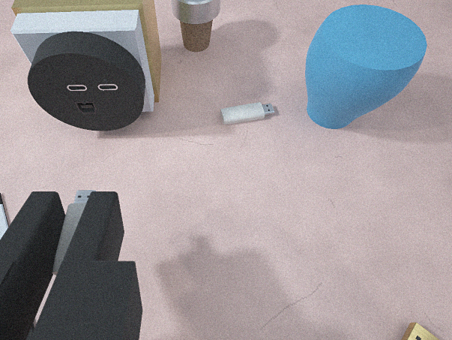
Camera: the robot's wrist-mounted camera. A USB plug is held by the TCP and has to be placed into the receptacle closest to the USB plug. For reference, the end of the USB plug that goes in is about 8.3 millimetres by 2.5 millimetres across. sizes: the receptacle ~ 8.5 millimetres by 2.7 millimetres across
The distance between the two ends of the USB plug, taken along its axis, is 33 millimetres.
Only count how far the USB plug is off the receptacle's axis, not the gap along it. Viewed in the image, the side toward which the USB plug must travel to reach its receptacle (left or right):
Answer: Right

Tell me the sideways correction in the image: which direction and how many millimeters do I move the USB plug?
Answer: Right, 1.4 mm

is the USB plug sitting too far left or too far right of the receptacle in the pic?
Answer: too far left
